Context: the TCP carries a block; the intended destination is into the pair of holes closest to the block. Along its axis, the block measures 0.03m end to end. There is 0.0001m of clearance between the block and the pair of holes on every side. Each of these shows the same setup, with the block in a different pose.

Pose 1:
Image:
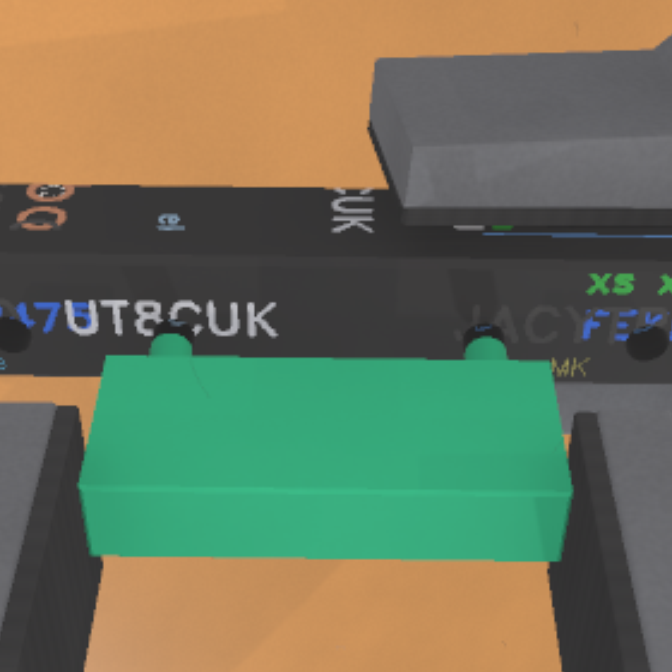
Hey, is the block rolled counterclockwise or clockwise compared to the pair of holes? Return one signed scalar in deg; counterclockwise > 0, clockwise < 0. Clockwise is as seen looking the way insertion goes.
0
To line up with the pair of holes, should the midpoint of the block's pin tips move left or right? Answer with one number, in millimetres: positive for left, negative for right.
0
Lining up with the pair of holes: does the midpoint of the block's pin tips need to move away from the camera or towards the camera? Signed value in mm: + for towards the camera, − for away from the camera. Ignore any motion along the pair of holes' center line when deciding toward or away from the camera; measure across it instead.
0
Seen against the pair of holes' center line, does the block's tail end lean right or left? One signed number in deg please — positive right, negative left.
0
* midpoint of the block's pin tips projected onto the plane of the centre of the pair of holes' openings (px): (328, 339)

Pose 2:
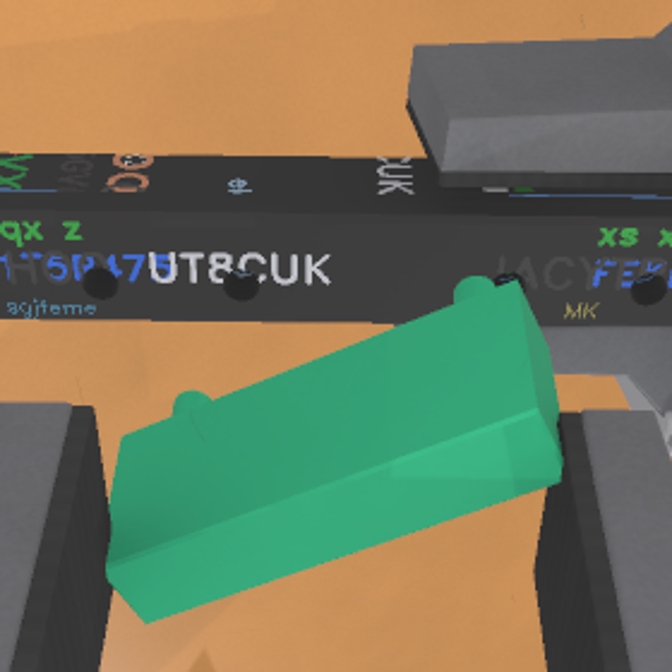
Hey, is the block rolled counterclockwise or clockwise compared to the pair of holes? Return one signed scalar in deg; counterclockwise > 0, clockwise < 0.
+27
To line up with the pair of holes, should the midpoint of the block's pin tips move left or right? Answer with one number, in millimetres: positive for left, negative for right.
-6
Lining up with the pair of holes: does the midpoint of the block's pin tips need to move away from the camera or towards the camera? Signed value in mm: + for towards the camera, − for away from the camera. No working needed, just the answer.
-10
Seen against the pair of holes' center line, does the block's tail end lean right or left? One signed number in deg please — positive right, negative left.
0
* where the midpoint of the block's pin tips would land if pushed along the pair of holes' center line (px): (330, 222)

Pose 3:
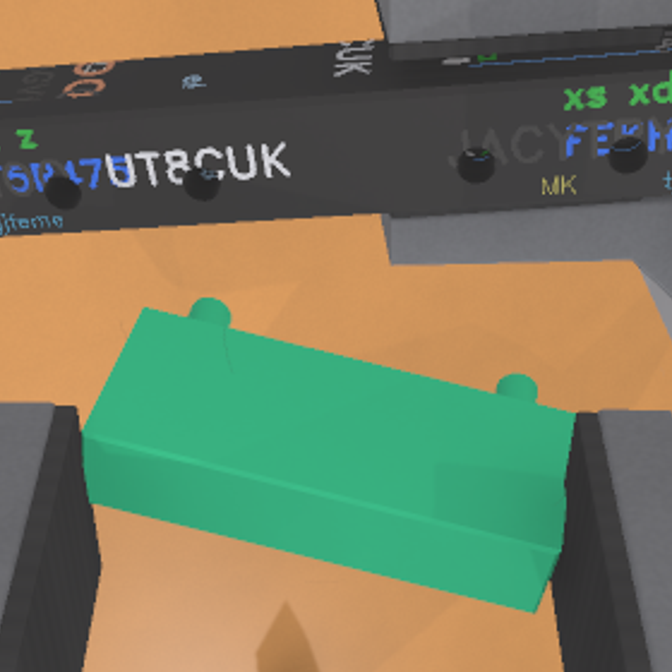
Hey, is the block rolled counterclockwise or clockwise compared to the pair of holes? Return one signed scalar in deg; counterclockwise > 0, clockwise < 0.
-16
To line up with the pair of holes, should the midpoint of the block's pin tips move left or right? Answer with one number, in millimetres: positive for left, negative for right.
+6
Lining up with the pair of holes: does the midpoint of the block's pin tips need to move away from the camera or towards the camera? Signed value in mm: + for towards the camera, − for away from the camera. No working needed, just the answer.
+3
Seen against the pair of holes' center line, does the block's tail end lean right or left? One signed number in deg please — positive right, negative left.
-6
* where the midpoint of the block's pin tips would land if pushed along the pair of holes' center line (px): (381, 204)
